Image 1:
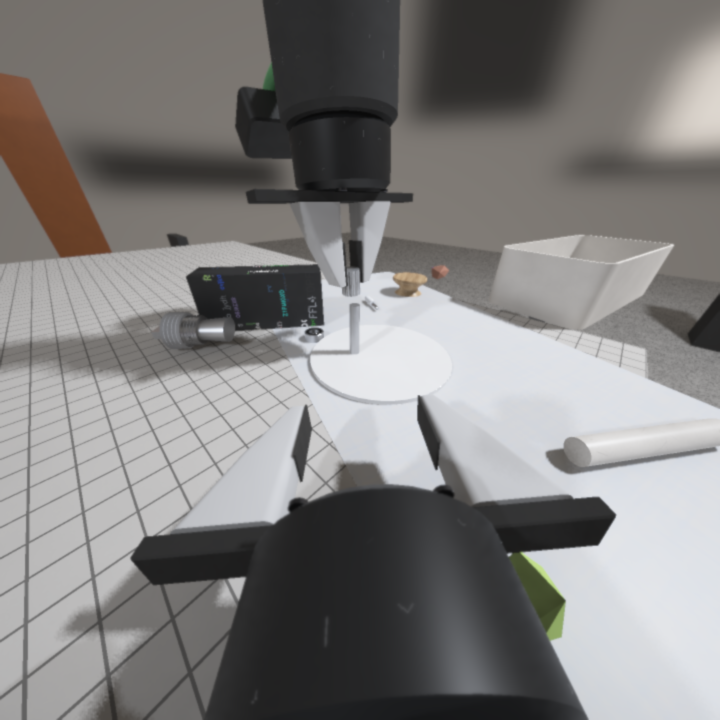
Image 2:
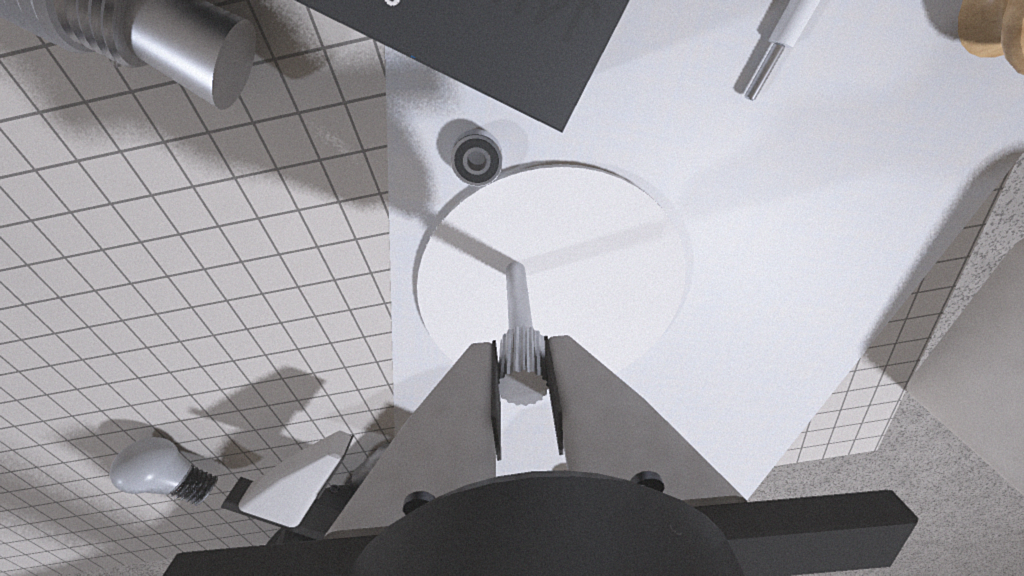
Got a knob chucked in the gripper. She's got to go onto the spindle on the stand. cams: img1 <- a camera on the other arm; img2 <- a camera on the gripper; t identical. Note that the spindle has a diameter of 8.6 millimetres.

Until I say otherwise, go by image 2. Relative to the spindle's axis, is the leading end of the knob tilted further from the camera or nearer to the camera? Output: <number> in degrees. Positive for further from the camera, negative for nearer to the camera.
0

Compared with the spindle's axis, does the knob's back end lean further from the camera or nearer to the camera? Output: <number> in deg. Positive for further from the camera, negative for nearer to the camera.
0

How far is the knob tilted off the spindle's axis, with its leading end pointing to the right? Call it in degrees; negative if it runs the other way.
+4

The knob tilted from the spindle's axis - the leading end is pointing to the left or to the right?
Right

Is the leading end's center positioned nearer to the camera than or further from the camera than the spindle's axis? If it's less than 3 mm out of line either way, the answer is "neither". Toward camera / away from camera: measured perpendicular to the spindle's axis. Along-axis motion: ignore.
Nearer

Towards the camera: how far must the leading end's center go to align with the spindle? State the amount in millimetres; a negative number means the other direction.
-4.5

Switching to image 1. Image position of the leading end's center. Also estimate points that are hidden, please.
(351, 293)

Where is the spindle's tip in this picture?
(354, 304)

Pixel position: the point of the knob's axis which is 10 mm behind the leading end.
(350, 281)

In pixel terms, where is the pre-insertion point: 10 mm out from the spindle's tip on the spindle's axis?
(354, 292)

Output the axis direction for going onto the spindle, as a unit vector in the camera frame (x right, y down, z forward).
[-0.02, 0.84, 0.54]

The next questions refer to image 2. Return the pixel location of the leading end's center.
(522, 343)

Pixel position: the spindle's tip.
(521, 337)

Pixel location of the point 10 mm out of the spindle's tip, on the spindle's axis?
(523, 357)

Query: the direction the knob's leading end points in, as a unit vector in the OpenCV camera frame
[0.02, -0.54, 0.84]

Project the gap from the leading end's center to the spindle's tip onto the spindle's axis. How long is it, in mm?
8.2 mm

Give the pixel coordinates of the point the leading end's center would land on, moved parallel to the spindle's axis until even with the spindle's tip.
(521, 326)

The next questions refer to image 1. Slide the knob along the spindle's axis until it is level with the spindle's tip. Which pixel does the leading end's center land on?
(351, 303)
